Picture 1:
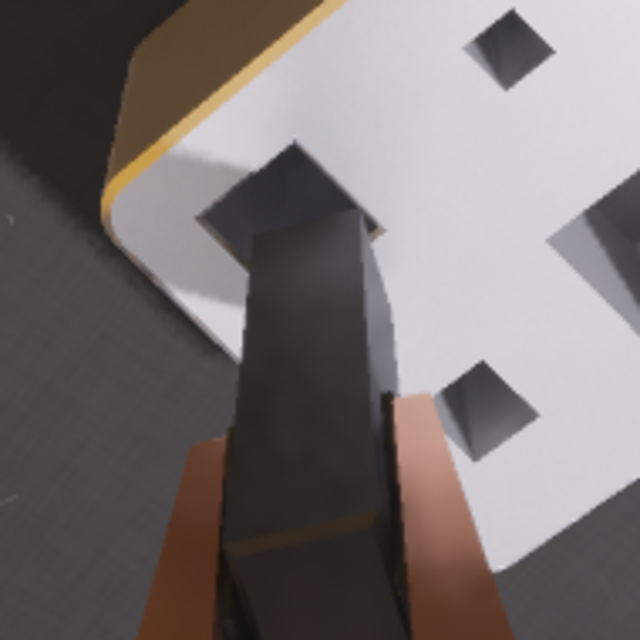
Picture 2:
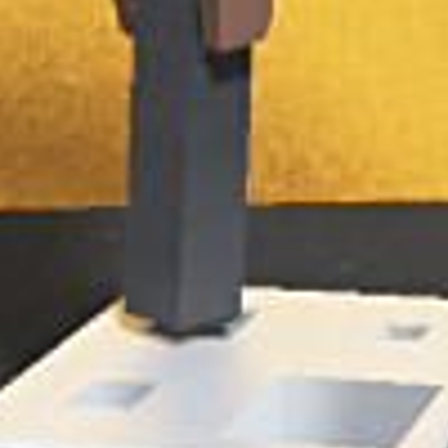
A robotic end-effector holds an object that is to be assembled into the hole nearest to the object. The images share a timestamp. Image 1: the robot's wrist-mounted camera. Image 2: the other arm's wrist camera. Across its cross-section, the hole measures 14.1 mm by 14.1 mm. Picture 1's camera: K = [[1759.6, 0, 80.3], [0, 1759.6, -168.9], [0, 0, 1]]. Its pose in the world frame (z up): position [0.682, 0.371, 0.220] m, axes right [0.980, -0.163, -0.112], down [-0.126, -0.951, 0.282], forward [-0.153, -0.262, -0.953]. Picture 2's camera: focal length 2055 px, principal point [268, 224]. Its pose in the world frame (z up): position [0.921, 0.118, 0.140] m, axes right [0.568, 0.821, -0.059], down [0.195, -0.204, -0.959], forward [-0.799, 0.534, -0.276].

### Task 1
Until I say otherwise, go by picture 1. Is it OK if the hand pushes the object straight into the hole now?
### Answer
Not yet. Swing the object's back end 7.4 deg farther from the camera, pivoting on its tip. Roll it 25.5 deg counterclockwise, as seen from its back end. Move the object 0.35 cm left and 0.45 cm closer to the camera. Then slide it straight in.
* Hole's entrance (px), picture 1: [290, 224]
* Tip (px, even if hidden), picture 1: [322, 269]
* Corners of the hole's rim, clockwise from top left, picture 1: [201, 218], [293, 144], [379, 229], [286, 302]
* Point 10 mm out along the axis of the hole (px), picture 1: [290, 270]
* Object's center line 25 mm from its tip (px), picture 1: [322, 371]
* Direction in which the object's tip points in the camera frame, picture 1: [0.13, -0.16, 0.98]
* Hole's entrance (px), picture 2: [199, 319]
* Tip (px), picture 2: [181, 318]
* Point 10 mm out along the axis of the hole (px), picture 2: [195, 256]
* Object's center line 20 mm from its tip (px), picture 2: [187, 186]
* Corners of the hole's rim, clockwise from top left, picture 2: [138, 331], [174, 302], [259, 307], [226, 337]
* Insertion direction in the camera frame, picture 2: [0.06, 0.96, 0.28]
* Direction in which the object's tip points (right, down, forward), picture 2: [-0.05, 0.98, 0.20]
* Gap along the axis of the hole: 0.20 cm
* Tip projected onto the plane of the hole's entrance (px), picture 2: [182, 331]
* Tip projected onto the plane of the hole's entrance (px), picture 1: [321, 260]
